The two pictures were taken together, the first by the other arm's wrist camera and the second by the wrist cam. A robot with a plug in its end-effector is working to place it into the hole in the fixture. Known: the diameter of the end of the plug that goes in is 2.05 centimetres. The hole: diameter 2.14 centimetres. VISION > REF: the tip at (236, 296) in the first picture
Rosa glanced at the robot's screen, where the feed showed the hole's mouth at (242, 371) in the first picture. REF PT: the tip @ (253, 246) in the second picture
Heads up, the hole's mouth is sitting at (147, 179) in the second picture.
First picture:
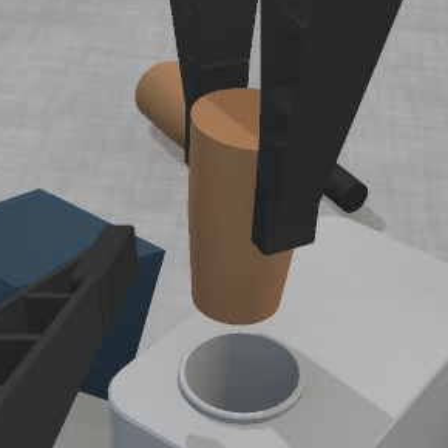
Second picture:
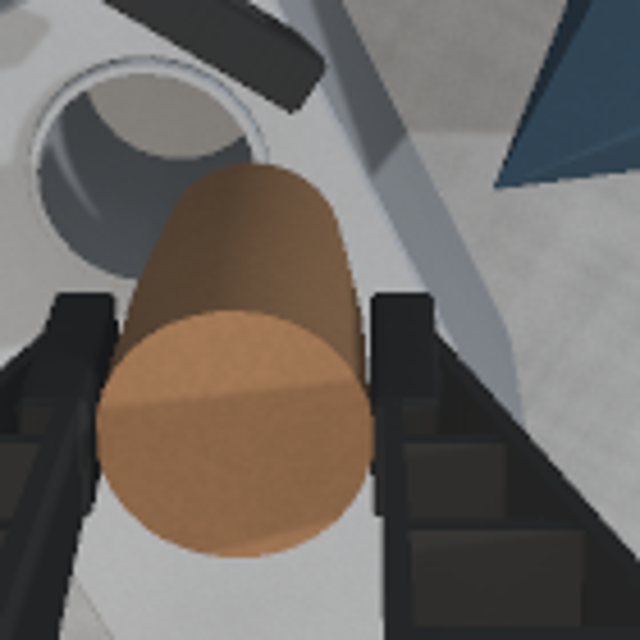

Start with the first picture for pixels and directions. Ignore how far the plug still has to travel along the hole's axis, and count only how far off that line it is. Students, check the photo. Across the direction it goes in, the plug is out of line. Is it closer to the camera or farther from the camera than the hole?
Farther
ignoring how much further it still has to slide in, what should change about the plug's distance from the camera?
make it closer
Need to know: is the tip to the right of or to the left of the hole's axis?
Left
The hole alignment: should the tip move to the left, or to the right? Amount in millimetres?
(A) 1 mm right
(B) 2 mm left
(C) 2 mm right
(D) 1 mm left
C
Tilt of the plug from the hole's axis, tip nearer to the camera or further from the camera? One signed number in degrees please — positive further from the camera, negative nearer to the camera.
-1
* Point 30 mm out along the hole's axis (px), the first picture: (252, 243)
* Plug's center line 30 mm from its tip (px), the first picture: (250, 162)
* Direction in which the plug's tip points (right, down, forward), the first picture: [-0.16, 0.81, 0.56]
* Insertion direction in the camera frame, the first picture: [-0.13, 0.80, 0.58]
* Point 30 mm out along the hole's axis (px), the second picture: (115, 294)
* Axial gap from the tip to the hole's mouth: 9 mm
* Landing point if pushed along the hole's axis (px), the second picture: (257, 214)
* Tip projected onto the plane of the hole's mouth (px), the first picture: (233, 331)
